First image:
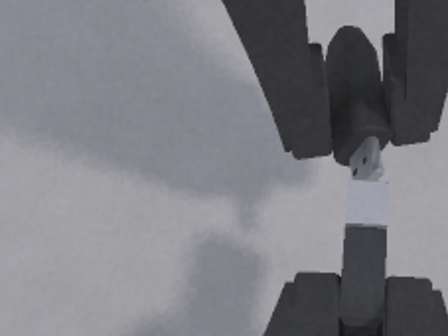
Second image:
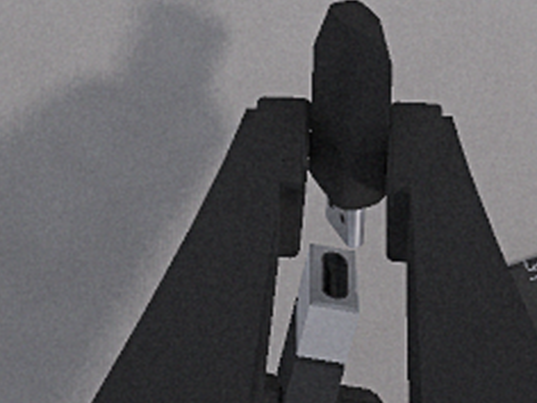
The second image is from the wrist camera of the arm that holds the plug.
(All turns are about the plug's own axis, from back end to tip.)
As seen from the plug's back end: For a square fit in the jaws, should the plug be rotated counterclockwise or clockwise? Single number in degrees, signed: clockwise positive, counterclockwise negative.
28
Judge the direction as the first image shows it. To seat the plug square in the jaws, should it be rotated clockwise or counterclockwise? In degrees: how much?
counterclockwise, 28°
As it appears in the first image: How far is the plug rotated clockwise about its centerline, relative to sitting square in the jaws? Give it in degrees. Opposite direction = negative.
28
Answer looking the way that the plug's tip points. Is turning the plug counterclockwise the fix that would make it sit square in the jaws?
no
